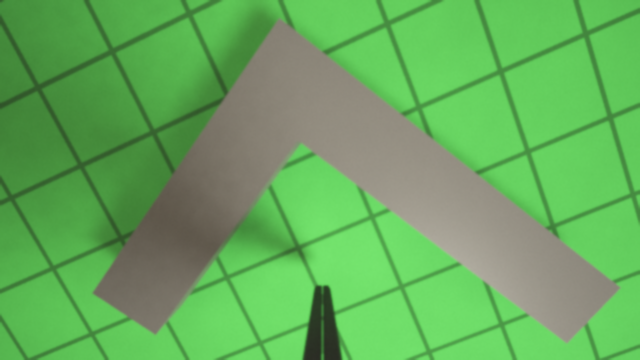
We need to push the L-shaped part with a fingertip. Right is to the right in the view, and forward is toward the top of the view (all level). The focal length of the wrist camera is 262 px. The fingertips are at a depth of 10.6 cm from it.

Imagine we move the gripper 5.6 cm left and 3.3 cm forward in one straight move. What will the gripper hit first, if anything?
The L-shaped part
